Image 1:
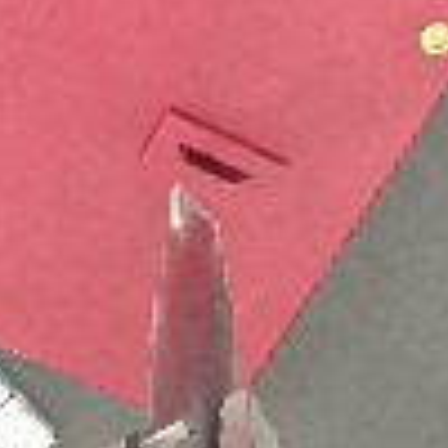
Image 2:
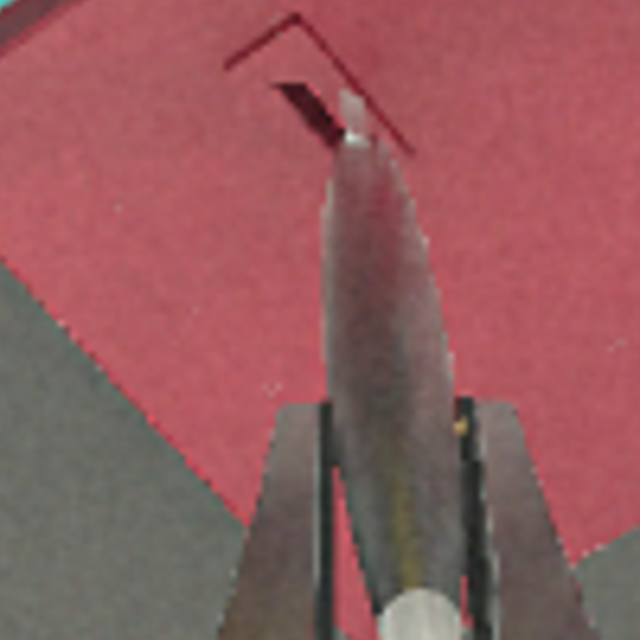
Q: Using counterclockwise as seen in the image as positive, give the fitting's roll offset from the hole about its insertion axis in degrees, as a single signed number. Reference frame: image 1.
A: -28
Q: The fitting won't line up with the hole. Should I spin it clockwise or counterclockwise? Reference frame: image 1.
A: Spin it 28° counterclockwise.
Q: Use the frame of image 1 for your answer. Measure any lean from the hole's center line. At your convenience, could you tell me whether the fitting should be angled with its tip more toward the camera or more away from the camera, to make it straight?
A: Away
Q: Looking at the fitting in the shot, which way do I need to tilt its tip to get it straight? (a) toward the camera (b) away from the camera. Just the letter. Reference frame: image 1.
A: b
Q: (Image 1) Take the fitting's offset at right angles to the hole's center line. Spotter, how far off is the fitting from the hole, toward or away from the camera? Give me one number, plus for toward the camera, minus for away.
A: -2.5 mm
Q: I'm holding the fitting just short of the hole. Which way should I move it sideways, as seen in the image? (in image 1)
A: Right.
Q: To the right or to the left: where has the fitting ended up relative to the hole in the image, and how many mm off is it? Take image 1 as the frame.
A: To the left, 2.7 mm
